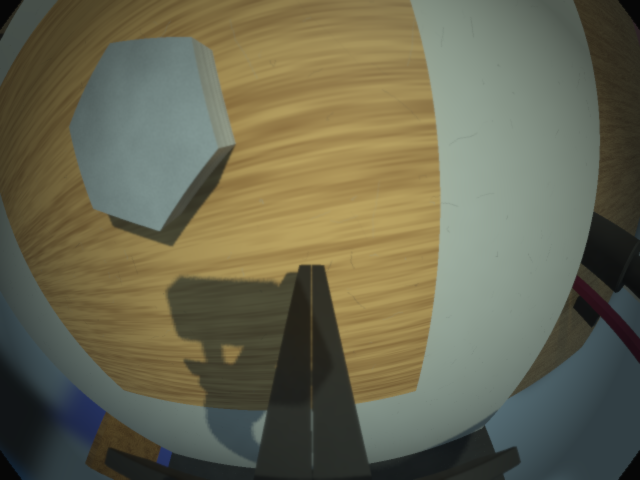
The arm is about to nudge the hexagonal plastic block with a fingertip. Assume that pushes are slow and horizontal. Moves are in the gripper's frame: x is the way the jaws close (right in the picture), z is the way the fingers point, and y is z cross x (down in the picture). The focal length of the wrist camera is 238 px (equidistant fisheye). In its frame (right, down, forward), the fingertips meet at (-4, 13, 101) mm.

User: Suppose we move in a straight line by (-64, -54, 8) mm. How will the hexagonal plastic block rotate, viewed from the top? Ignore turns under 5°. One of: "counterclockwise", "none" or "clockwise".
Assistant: none

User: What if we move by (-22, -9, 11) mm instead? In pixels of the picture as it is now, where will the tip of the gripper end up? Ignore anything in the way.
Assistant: (263, 238)

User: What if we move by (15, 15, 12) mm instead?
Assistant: (341, 276)

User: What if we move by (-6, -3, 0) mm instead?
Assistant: (298, 264)
